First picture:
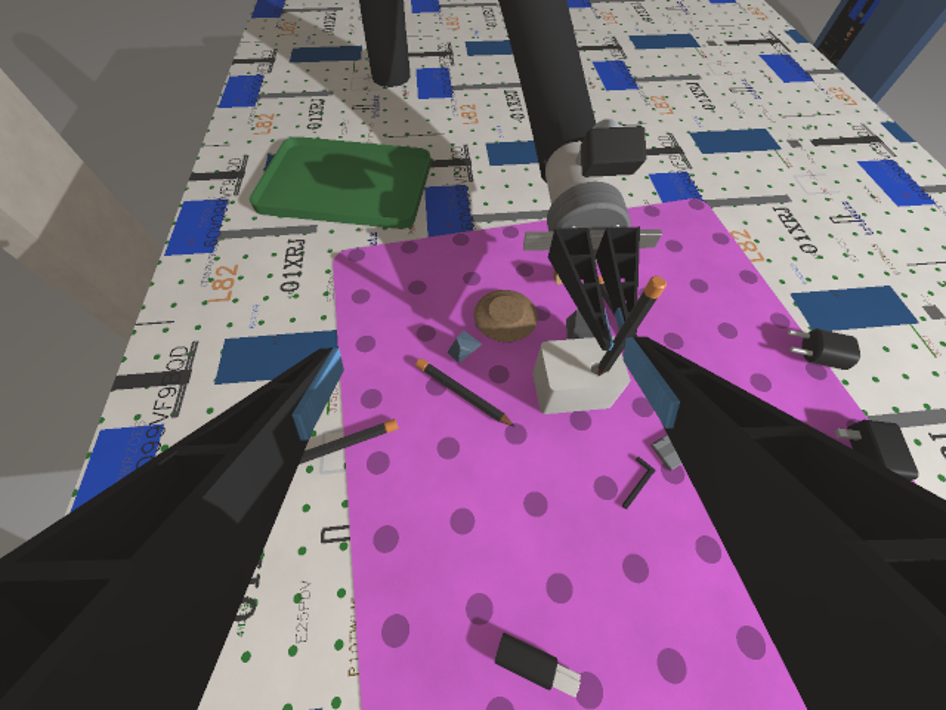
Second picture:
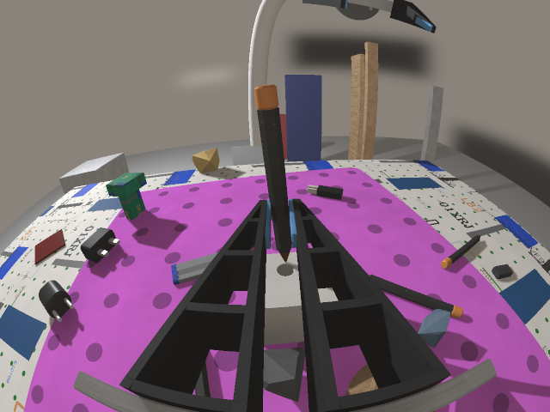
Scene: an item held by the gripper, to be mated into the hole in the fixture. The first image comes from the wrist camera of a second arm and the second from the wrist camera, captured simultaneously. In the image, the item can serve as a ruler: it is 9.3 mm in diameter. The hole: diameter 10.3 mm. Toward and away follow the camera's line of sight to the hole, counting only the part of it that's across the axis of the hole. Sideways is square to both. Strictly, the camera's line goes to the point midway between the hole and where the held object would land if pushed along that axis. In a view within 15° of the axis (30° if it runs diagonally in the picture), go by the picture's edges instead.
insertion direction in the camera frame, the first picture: [-0.01, 0.50, 0.86]
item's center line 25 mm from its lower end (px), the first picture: x=610, y=357
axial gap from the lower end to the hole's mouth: 0.2 mm
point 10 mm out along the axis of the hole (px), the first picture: x=600, y=361
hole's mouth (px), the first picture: x=597, y=368
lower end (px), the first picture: x=598, y=375
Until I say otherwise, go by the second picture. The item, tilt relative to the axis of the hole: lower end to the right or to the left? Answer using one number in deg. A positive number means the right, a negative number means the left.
4
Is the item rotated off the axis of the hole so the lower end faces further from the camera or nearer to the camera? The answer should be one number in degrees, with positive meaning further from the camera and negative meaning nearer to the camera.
4
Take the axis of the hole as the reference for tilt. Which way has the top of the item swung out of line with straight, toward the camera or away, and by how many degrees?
Toward the camera, 4°
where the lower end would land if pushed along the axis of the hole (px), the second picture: x=285, y=262
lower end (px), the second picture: x=285, y=261
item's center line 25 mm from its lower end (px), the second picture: x=282, y=231
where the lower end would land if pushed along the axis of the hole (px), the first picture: x=598, y=375
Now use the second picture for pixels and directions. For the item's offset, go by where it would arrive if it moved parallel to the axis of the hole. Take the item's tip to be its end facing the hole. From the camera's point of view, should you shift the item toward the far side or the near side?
The near side
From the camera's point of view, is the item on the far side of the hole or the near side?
The far side
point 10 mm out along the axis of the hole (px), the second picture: x=285, y=257
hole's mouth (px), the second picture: x=285, y=269
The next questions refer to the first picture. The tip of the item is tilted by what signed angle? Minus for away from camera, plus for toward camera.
+5°
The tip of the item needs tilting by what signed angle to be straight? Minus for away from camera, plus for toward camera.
-5°
